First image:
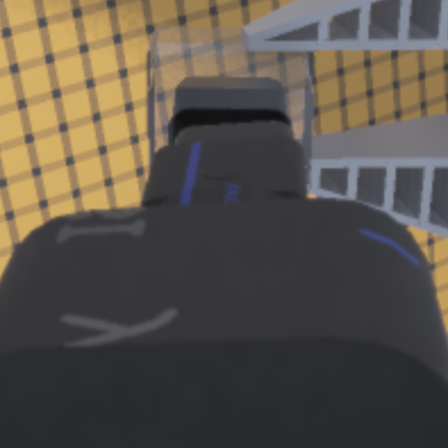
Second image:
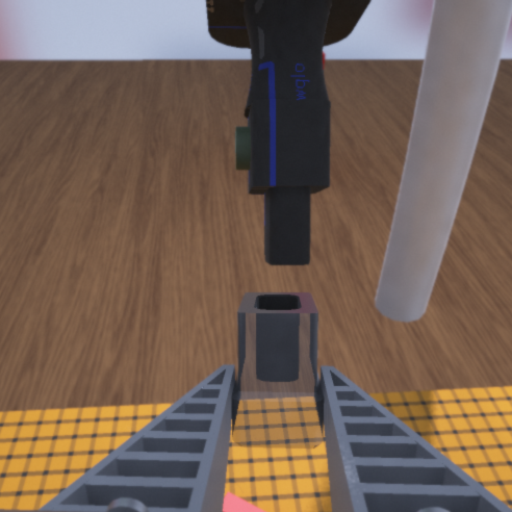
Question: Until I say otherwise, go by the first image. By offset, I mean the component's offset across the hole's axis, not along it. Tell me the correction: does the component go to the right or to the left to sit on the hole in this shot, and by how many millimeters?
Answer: To the left, 1 millimeter
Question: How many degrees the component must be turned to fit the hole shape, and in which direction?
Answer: 6° clockwise
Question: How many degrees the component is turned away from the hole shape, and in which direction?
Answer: 6° counterclockwise
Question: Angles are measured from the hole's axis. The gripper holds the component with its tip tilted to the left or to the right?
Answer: The tip is tilted to the right.
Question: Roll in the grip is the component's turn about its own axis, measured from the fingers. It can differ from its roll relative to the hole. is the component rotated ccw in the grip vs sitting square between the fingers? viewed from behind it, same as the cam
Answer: yes
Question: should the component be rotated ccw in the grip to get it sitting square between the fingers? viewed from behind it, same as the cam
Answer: no
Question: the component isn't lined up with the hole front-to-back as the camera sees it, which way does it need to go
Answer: back, away from the camera
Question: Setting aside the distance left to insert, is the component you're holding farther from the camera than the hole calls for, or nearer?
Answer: Nearer
